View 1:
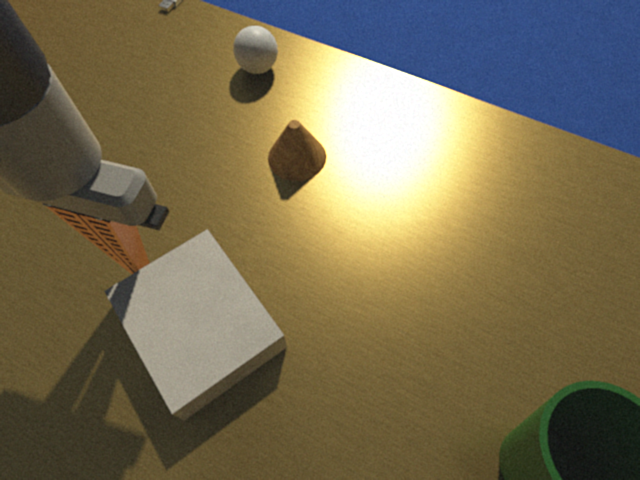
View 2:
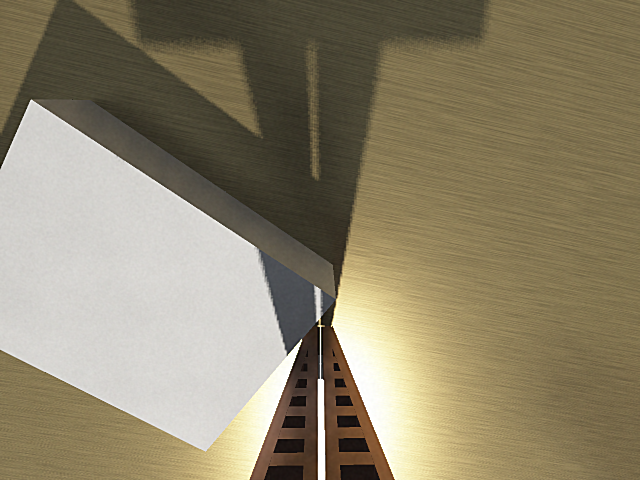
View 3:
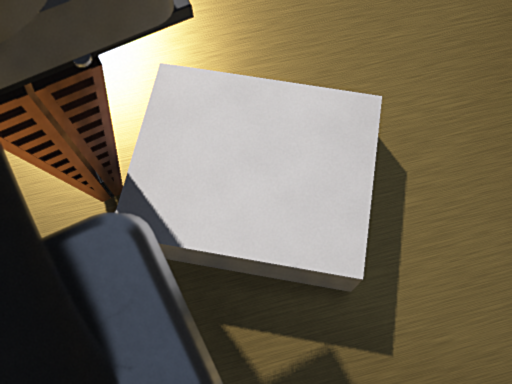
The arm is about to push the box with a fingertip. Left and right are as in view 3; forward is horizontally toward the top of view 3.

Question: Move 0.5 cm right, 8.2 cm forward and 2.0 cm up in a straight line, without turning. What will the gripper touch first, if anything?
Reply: Nothing
